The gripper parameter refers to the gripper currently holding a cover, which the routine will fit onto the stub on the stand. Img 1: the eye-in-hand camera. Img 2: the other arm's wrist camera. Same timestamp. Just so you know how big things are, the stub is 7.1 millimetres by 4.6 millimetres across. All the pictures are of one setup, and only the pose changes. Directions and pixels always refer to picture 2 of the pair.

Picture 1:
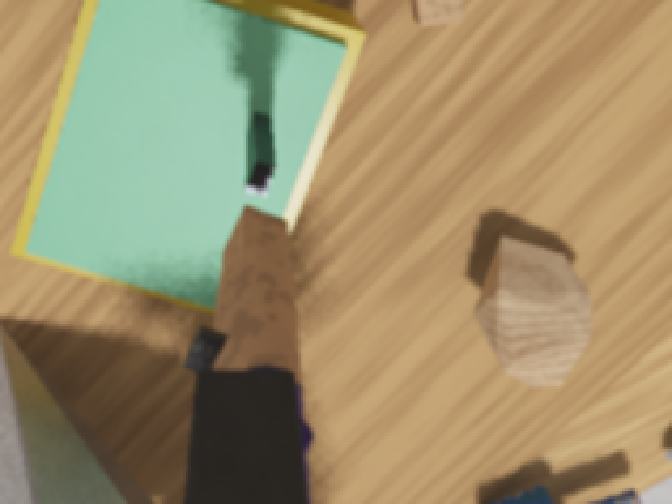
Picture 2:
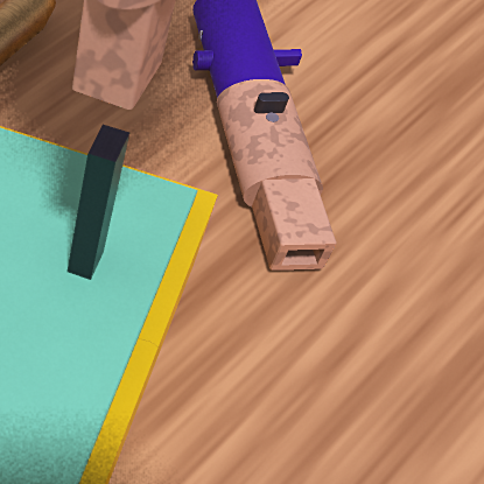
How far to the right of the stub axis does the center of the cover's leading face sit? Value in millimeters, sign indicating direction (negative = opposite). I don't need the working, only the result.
-0.7
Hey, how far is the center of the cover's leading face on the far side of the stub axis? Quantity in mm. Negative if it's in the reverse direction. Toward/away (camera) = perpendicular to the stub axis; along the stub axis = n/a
-4.2
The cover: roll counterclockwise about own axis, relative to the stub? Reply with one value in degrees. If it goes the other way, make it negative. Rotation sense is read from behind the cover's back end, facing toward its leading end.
-4
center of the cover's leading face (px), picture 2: [117, 76]
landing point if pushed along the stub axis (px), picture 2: [100, 160]
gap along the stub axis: 17.1 mm

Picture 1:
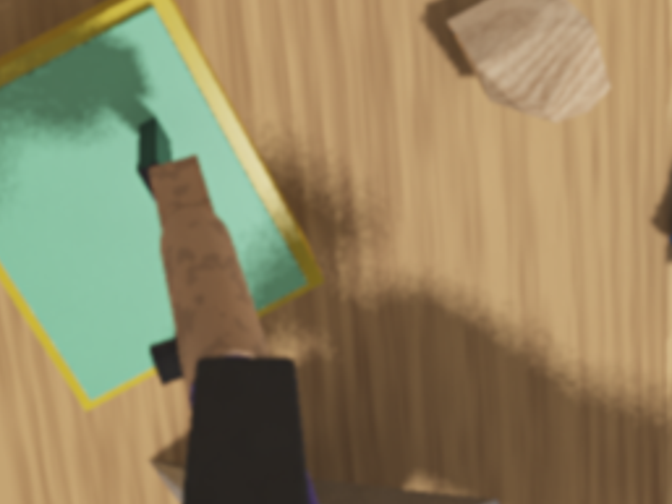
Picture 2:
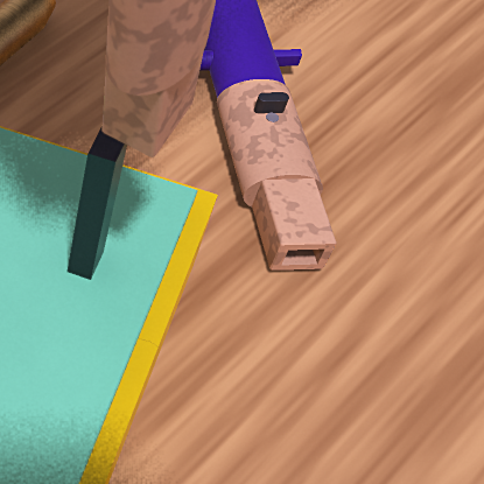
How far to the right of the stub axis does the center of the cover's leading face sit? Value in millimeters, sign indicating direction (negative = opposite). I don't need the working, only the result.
4.8
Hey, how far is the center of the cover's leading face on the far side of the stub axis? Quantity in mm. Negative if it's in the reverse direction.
-1.1
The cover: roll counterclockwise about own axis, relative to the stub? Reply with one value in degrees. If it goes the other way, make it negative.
-12
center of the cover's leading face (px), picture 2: [147, 116]
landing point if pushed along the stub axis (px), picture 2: [138, 153]
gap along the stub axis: 7.8 mm
